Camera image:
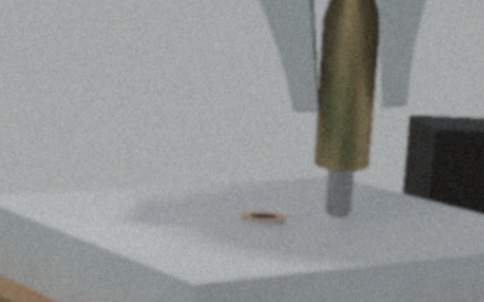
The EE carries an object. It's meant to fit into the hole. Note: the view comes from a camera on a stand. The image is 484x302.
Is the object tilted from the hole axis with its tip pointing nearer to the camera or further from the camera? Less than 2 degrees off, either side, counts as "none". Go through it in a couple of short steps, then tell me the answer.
If it were straight, the object would be seen about 80° from end-on
It's seen about 72° from end-on
Its top leans 80 - 72 = 8° nearer to the camera, so its tip points further from the camera
Answer: Further
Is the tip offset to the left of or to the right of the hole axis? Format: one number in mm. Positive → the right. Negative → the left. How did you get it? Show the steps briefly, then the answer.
Tip at [337, 214], hole at [263, 216]
Gap along the axis ≈ 1.7 mm
Pushed straight in, it lands at [337, 222]
Its miss has a component of 74.0 px to the right
Scale that way ≈ 4.74 px/mm
Offset = 74.0 / 4.74 = 15.6 mm
Answer: 15.6
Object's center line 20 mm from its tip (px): [344, 119]
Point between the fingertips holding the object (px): [350, 106]
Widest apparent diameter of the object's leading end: 18 px
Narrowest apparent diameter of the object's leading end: 6 px
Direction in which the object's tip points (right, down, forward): [-0.05, 0.88, 0.48]
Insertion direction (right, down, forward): [-0.06, 0.93, 0.35]
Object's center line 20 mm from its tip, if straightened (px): [344, 117]
